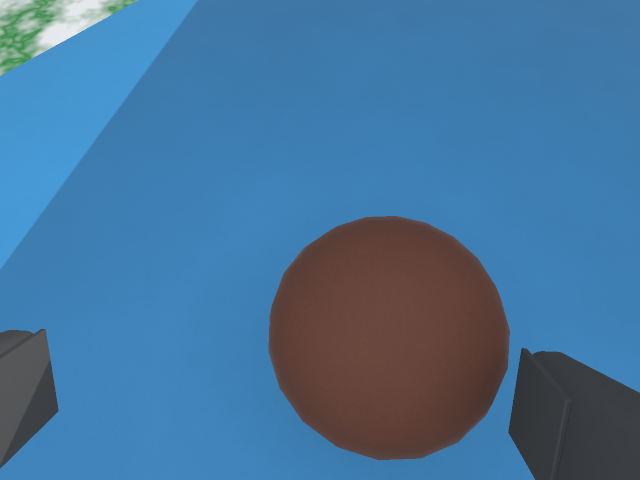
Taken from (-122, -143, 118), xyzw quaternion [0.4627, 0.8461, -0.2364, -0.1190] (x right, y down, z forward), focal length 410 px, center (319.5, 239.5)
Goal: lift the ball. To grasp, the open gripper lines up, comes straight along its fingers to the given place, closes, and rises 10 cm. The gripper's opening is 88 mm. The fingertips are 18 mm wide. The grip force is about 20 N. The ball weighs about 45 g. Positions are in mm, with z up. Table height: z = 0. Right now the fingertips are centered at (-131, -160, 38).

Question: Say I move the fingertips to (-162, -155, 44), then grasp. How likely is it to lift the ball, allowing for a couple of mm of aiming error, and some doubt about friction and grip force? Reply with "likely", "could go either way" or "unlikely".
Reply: could go either way

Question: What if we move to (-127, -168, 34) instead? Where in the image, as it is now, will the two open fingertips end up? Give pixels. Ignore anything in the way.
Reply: (18, 374) and (459, 394)

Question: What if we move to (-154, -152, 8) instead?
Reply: (202, 340) and (528, 353)

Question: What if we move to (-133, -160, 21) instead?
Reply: (99, 383) and (486, 401)

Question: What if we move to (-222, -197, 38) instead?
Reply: (213, 55) and (498, 59)

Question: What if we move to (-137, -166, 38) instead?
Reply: (57, 332) and (496, 350)
